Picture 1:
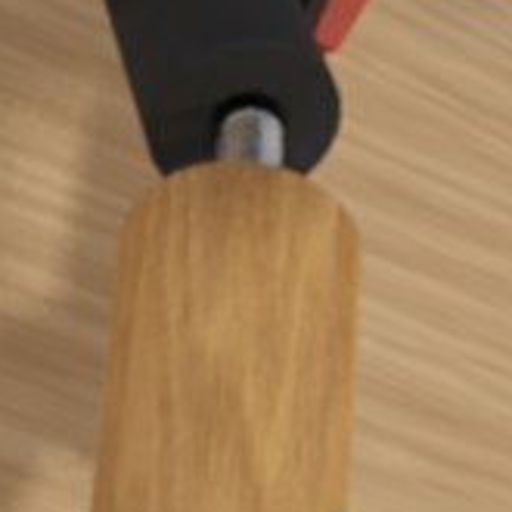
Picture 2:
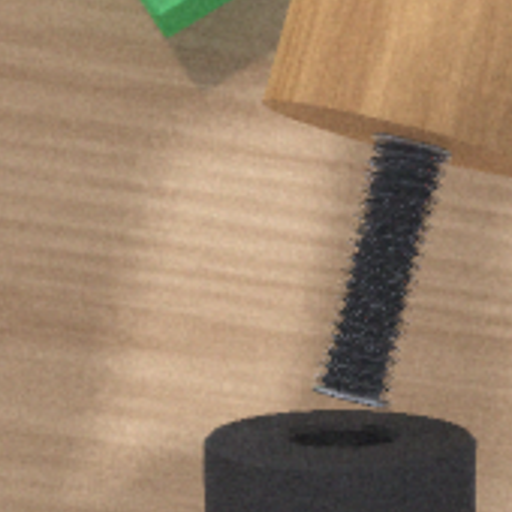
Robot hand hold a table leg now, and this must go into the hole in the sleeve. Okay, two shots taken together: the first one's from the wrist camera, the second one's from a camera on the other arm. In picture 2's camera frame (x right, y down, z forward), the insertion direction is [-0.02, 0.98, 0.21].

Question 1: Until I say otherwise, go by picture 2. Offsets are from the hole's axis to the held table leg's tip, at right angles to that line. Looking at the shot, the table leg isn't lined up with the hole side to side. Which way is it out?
Right

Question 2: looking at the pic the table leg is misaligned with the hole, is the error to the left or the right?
to the right

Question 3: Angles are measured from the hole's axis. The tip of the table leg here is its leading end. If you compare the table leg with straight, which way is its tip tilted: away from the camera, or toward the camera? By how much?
Toward the camera, 7 degrees

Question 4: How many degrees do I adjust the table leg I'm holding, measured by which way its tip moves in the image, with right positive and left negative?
14°

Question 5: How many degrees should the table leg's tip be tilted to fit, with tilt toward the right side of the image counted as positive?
14°

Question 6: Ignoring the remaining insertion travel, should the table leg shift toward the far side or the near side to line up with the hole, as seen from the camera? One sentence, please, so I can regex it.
It should shift toward the far side.

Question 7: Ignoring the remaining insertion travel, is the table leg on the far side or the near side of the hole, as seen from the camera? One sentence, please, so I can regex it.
It is on the near side.
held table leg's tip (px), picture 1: (251, 133)
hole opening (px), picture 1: (246, 126)
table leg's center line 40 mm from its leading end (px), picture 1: (225, 439)
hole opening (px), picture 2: (340, 434)
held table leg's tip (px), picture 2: (350, 399)
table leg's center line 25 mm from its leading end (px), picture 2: (436, 48)
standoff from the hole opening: 3 mm
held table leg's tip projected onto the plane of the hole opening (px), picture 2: (350, 438)
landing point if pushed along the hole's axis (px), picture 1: (245, 116)

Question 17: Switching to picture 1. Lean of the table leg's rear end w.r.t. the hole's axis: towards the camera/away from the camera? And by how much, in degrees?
towards, 5°

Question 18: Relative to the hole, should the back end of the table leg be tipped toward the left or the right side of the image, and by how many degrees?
Toward the right side, 15 degrees

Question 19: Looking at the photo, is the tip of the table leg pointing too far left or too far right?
It's pointing too far right.
